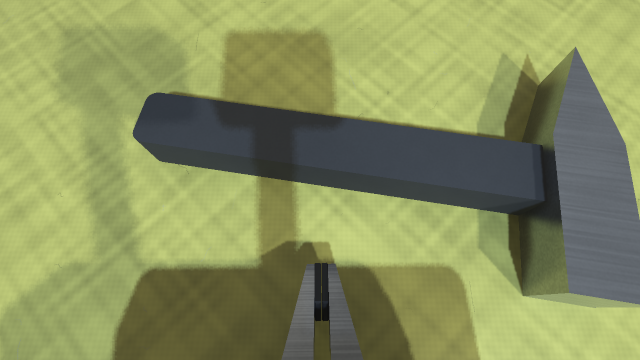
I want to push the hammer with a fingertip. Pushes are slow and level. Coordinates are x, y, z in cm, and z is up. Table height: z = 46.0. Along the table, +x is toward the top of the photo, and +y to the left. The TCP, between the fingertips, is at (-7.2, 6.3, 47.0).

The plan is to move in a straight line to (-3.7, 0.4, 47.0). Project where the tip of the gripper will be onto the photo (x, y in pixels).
(474, 176)

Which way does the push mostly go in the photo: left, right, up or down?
right

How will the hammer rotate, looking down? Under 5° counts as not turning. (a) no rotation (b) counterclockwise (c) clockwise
c
